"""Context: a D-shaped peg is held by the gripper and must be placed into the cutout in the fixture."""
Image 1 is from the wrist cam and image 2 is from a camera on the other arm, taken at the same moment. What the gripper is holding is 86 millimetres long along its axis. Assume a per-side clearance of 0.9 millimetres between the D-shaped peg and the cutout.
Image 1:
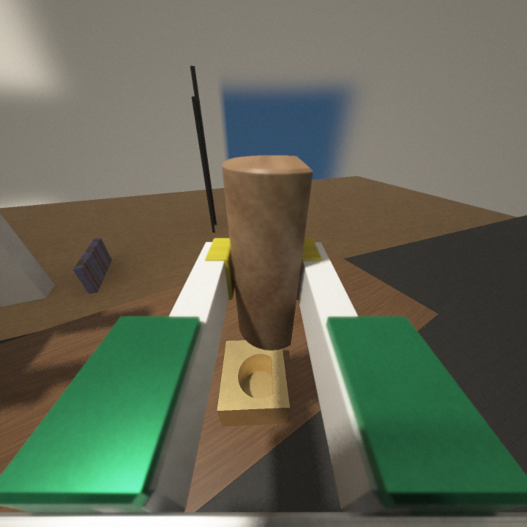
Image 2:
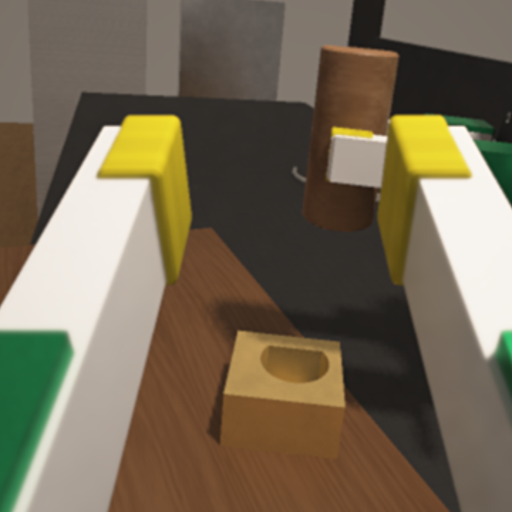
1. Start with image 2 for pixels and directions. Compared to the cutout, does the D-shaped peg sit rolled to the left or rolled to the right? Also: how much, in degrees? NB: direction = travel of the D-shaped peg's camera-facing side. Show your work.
Across its leading end, its midline runs from (304, 214) to (370, 222)
Matched to the cutout, that would run from (303, 214) to (370, 221)
So it's rolled about 2° to the left
Answer: left, 2 degrees

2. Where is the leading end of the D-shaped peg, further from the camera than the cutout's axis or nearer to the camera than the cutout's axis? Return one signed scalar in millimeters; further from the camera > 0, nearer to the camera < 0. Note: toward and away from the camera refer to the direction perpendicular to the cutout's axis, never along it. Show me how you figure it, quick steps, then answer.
Image 2: leading end at (337, 218), cutout at (294, 360)
Image 1: leading end at (270, 322), cutout at (259, 374)
Let g be the gap along the axis, d the offset away from image 2's camera, and s the offset to the right in image 2
s ≈ 12.9 mm
In image 2 it looks 73.3 mm out along the axis: 0.81 g + 0.58 d - 0.01 s = 73.3
In image 1 it looks 6.6 mm across the axis (right is positive): 1.0 d - 0.06 s = 6.6
Solving: g = 85.4 mm, d = 7.4 mm
Answer: 7.4
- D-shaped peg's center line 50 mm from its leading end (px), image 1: (272, 250)
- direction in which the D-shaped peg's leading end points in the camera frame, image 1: [0.00, 0.83, 0.56]
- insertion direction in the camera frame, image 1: [0.00, 0.83, 0.56]
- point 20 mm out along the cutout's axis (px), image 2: (298, 329)
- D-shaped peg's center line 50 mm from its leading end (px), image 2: (349, 124)
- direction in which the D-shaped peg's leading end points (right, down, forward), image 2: [-0.09, 0.95, 0.31]
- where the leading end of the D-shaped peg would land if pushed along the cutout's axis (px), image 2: (318, 355)
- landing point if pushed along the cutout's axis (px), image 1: (268, 390)

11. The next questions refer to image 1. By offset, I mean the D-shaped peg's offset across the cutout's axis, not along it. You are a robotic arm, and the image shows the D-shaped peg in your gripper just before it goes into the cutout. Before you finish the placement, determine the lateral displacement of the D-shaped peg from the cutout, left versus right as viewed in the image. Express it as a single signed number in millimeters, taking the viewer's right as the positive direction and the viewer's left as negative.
+7.1 mm

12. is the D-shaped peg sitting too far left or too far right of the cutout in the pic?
too far right
